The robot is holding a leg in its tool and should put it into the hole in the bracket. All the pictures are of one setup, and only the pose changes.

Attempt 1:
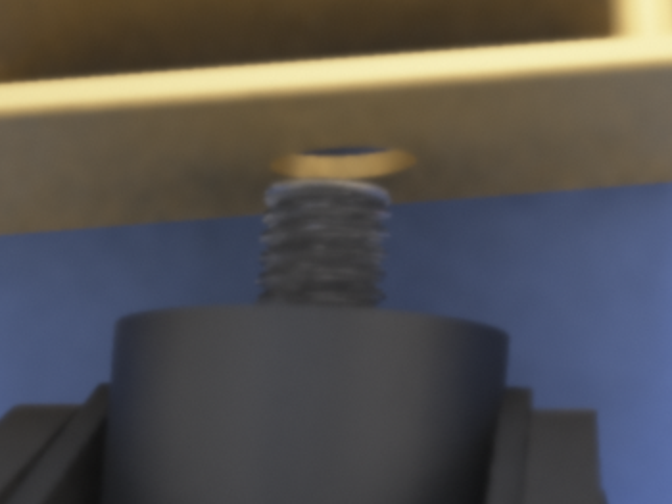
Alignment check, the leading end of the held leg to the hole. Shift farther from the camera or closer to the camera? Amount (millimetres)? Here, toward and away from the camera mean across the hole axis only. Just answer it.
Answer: Closer, 4 mm
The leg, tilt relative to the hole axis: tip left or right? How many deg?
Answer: Right, 6°
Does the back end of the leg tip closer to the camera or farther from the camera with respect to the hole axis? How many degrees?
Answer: Closer, 2°
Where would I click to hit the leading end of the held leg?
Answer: (329, 191)
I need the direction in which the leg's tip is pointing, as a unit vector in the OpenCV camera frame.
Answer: [0.01, -0.94, 0.34]

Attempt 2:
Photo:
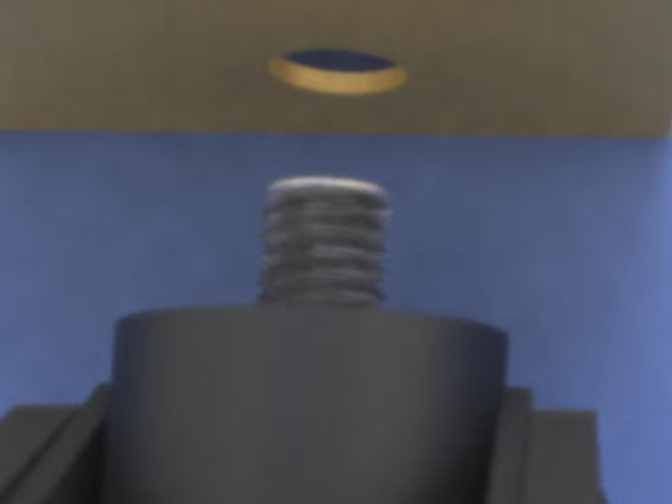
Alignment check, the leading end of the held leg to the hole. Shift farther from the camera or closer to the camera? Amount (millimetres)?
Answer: 0 mm
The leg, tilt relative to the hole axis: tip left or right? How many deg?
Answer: 0°
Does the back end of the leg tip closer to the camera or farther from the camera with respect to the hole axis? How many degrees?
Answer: 0°
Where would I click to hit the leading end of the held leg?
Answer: (329, 191)
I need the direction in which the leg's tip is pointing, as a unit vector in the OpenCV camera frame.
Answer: [0.01, -0.94, 0.34]

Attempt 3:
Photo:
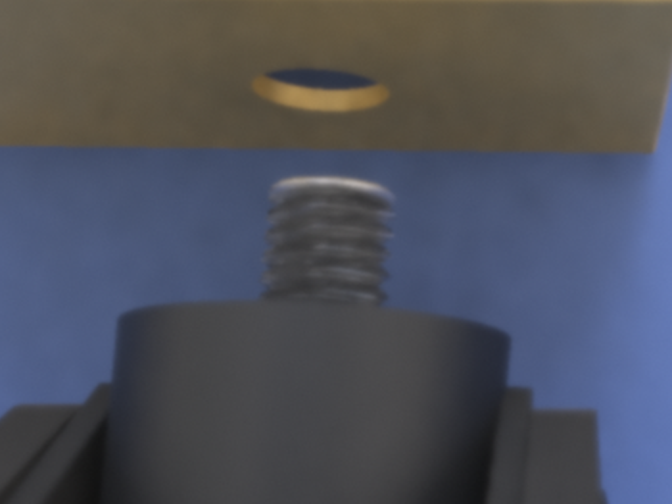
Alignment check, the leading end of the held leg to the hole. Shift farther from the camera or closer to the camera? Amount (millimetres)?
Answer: Farther, 1 mm
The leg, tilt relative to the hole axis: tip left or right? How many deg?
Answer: Right, 1°
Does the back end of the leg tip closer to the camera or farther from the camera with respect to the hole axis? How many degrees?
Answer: Closer, 1°
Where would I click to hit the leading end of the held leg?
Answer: (333, 191)
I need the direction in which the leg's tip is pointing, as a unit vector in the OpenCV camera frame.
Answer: [0.02, -0.94, 0.35]

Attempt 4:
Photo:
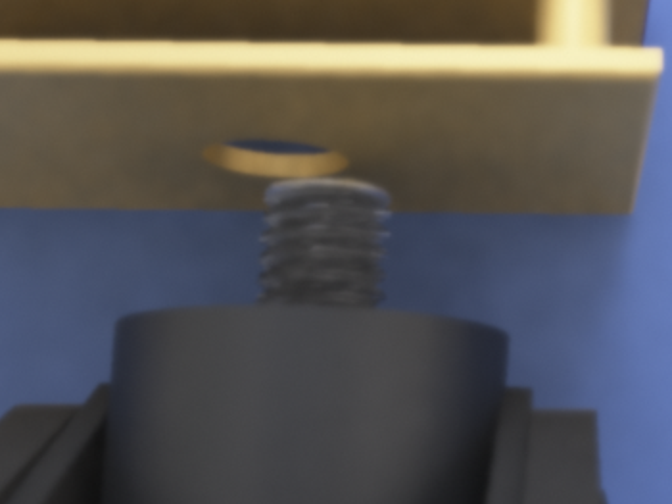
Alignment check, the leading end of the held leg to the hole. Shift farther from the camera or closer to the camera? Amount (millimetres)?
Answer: Closer, 2 mm
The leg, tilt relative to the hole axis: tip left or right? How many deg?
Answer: 0°
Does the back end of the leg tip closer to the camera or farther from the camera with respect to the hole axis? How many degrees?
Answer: 0°
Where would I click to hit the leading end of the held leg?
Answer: (329, 191)
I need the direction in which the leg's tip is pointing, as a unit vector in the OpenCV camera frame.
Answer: [0.01, -0.94, 0.34]

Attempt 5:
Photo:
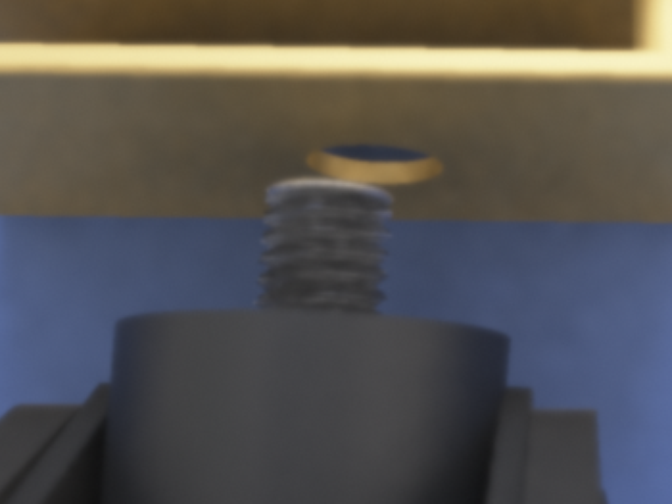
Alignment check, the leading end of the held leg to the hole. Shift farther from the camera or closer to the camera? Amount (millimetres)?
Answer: Farther, 2 mm
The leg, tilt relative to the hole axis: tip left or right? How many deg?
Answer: 0°
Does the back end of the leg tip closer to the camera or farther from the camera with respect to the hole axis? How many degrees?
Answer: Farther, 3°
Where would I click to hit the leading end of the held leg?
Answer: (330, 191)
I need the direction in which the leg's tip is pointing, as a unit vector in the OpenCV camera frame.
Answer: [0.02, -0.95, 0.32]

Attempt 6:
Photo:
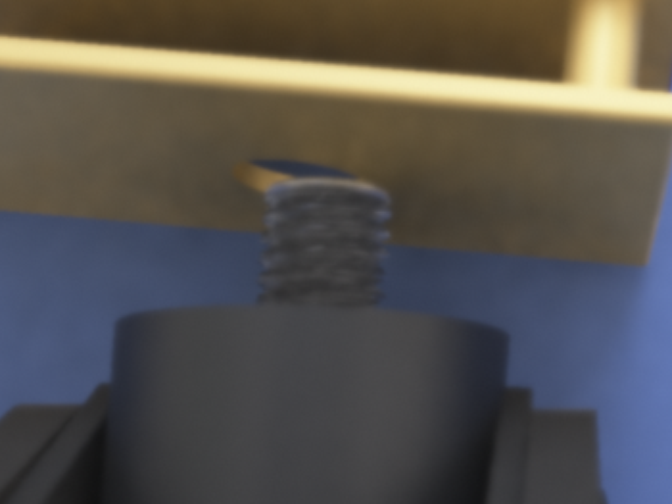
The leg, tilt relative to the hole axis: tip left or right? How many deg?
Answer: Left, 5°
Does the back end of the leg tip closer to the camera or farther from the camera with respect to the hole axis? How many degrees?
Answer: Farther, 2°
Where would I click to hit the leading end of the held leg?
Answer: (329, 191)
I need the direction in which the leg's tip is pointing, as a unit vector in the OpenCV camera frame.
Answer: [0.01, -0.94, 0.34]

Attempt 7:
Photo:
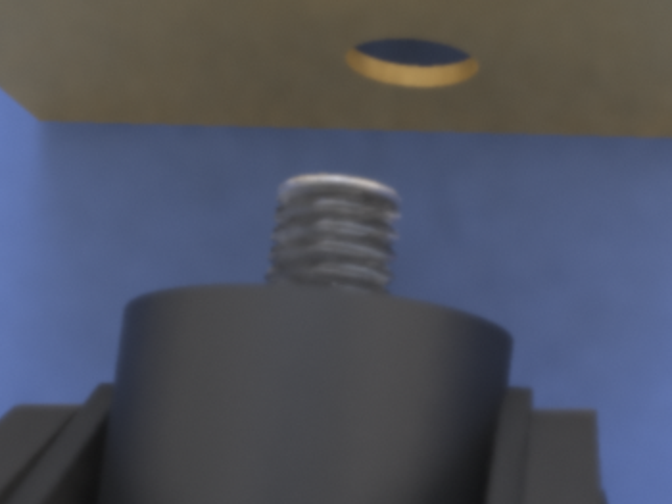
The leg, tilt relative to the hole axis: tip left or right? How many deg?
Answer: Right, 1°
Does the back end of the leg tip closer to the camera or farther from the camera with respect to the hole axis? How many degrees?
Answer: Closer, 2°
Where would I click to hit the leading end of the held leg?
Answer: (341, 193)
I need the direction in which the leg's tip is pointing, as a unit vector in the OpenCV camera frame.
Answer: [0.04, -0.91, 0.41]

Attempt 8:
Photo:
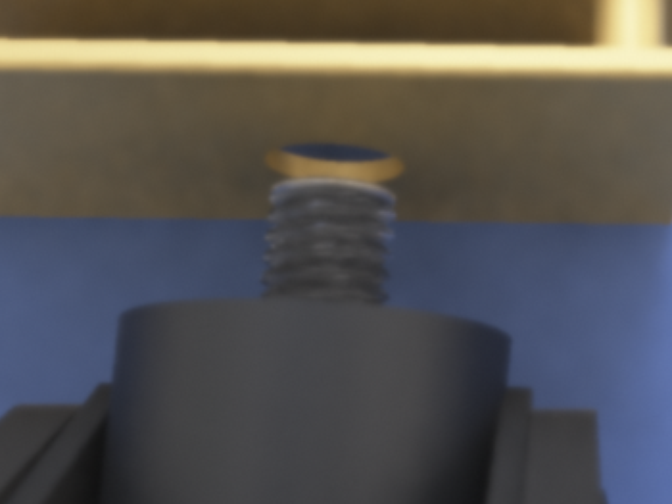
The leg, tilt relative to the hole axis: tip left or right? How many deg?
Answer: Right, 1°
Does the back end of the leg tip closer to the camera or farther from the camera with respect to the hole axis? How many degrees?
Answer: Farther, 1°
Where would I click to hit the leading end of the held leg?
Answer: (334, 191)
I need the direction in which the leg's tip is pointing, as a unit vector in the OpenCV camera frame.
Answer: [0.03, -0.93, 0.36]
